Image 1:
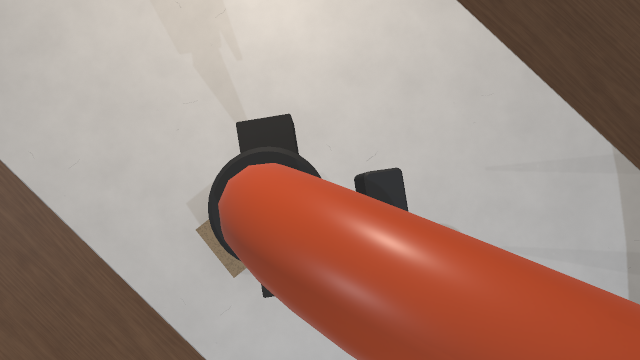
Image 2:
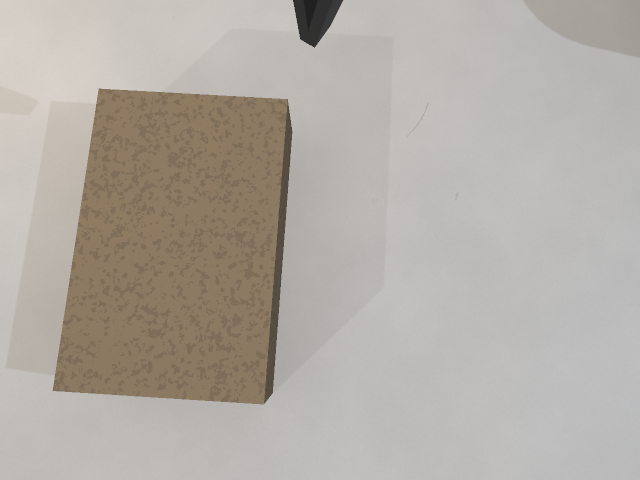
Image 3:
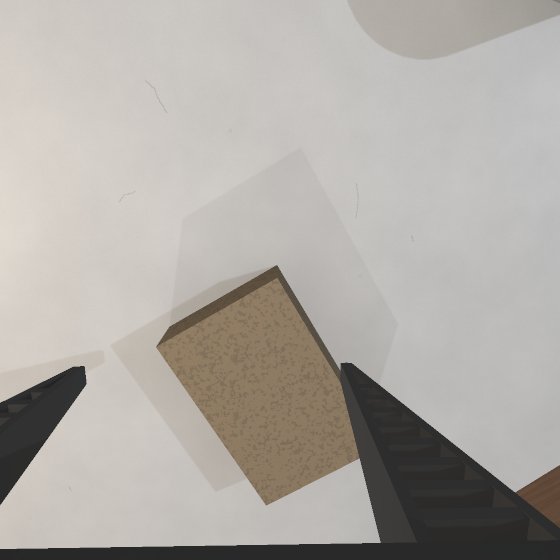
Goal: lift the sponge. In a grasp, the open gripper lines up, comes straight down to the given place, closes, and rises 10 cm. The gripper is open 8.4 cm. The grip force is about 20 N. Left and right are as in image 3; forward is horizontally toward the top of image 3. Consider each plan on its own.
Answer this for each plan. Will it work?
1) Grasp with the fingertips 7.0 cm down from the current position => No
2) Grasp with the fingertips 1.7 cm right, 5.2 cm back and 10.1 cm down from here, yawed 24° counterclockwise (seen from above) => Yes
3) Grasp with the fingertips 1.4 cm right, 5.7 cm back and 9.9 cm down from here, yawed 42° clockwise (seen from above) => No
